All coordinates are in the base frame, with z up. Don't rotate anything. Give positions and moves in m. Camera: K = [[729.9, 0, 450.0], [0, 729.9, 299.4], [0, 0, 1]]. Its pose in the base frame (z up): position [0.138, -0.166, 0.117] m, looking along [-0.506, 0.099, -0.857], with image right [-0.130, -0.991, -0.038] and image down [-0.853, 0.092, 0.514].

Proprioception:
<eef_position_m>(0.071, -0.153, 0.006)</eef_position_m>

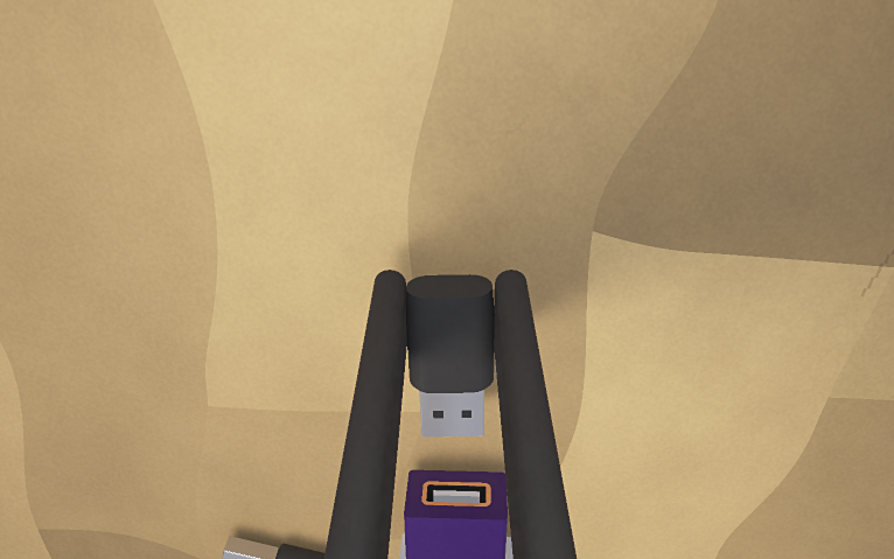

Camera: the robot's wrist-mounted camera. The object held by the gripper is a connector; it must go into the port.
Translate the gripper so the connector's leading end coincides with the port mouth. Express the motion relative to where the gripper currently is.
(-0.017, 0.001, 0.000)
